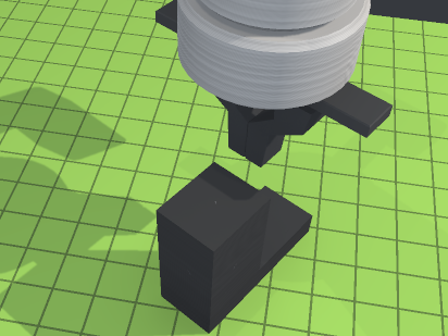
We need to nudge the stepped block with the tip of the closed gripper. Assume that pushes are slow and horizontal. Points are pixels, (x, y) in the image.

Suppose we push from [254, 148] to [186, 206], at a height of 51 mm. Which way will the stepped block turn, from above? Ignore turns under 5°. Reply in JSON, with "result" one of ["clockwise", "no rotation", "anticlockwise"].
{"result": "anticlockwise"}
